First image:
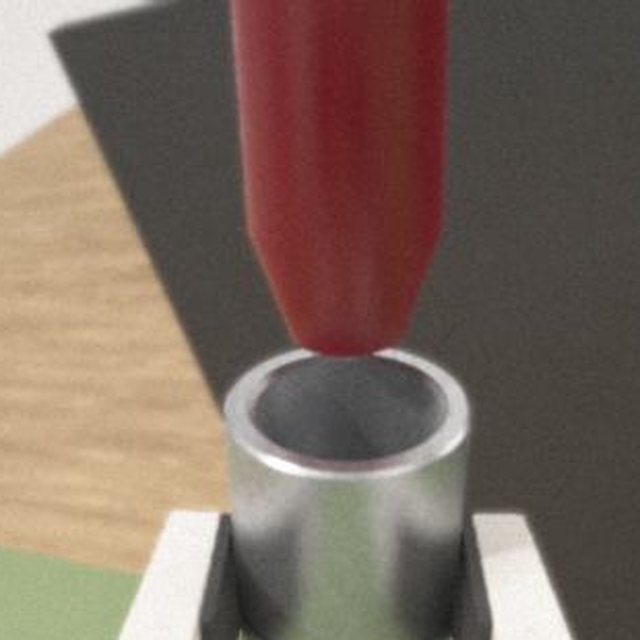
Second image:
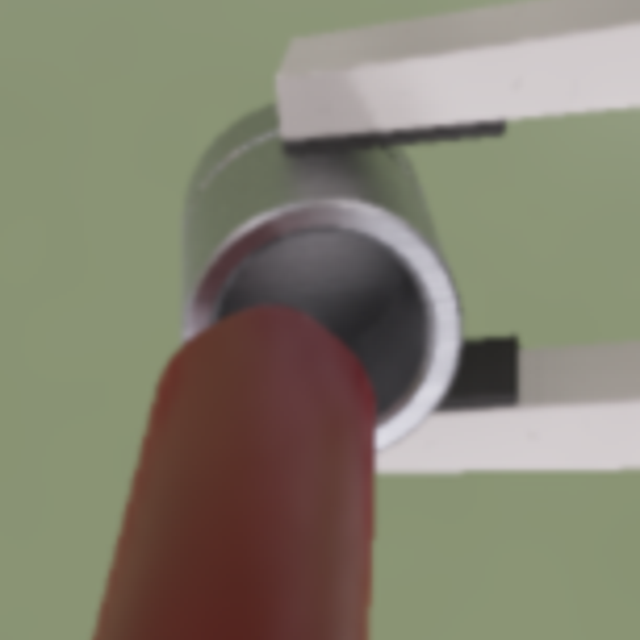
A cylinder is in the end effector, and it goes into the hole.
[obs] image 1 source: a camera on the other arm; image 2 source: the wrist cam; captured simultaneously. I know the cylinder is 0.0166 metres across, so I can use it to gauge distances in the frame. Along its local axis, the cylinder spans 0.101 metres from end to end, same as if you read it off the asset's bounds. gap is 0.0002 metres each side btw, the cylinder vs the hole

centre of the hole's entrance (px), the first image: [347, 402]
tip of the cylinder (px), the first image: [347, 333]
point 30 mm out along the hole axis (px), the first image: [350, 50]
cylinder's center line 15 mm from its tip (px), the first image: [343, 165]
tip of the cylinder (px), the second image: [271, 366]
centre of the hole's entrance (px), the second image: [322, 338]
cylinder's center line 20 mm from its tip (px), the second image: [255, 478]
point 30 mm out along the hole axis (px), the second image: [347, 490]
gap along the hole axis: 4.7 mm
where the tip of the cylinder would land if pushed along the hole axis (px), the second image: [269, 345]
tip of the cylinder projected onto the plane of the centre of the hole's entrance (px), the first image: [347, 378]
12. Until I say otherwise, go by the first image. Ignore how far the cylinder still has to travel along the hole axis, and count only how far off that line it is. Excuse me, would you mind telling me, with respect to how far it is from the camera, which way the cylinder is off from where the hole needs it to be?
Too far from the camera
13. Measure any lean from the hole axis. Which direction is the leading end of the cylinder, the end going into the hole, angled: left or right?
right
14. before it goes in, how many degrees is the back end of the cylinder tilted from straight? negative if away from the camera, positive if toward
-5°
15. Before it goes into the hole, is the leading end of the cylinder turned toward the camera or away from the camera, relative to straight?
toward
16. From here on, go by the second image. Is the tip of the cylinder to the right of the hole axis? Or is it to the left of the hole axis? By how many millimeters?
left, 4.2 mm
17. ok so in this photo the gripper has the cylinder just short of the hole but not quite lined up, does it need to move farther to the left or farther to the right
farther to the right
